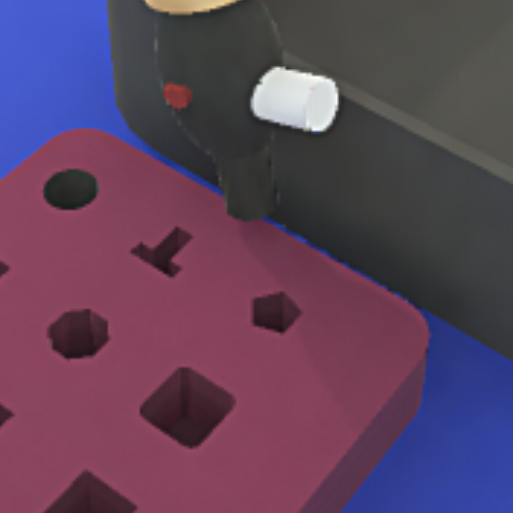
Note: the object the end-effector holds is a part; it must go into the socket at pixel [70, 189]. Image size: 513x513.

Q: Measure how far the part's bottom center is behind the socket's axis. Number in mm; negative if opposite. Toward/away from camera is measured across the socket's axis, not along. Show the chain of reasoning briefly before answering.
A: Bottom at [252, 205], socket at [70, 189]
Gap along the axis ≈ 2.6 mm
Pushed straight in, it lands at [252, 217]
Its miss has a component of 41.3 px toward the viewer
Scale that way ≈ 4.86 px/mm
Offset = 41.3 / 4.86 = 8.5 mm
Answer: -8.5
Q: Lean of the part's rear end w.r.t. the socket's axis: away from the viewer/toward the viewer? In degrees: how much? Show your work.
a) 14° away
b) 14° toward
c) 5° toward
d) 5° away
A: If it were straight, the part would be seen about 42° from end-on
It's seen about 56° from end-on
Its rear end leans 56 - 42 = 14° away from the viewer, so its bottom points toward the viewer
Answer: a
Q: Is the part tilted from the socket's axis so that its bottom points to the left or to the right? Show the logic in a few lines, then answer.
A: Bottom at [252, 205]
30 mm back along its center line: [213, 30]
If it were straight, that would be at [252, 54]
The difference has a component of 35.0 px to the left
At about 7.28 px/mm, that's 35.0 / 7.28 = 4.8 mm
Its rear end leans asin(4.8 / 30) = 9° that way, so its bottom points to the right
Answer: Right
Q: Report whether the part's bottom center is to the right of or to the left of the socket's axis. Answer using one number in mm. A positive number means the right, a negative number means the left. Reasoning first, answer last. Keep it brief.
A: Bottom at [252, 205], socket at [70, 189]
Gap along the axis ≈ 2.6 mm
Pushed straight in, it lands at [252, 217]
Its miss has a component of 179.6 px to the right
Scale that way ≈ 6.58 px/mm
Offset = 179.6 / 6.58 = 27.3 mm
Answer: +27.3
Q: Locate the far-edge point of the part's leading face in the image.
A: [251, 191]
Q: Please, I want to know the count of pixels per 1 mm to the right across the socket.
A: 6.5
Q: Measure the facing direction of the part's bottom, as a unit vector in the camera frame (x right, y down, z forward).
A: [0.19, 0.87, 0.46]
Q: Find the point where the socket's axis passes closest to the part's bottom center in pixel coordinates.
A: [69, 177]
